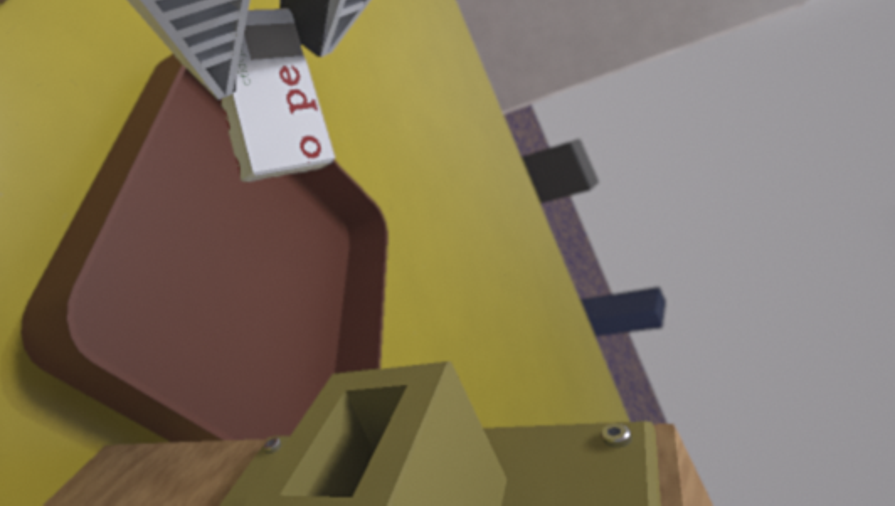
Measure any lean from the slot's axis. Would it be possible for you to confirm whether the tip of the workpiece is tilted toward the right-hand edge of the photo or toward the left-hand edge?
It is tilted toward the left-hand edge.
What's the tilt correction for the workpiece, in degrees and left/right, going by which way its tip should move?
10° right
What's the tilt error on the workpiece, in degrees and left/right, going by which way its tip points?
10° left
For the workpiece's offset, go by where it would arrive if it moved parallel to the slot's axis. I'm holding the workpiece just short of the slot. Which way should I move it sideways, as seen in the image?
Left.
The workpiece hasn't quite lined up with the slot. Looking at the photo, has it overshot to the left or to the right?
It has overshot to the right.
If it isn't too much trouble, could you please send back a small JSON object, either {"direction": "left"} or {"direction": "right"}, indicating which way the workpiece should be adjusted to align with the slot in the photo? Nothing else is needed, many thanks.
{"direction": "left"}
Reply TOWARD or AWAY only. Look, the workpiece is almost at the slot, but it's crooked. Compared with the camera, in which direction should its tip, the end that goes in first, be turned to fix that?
AWAY
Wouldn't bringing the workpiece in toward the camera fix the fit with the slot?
Yes
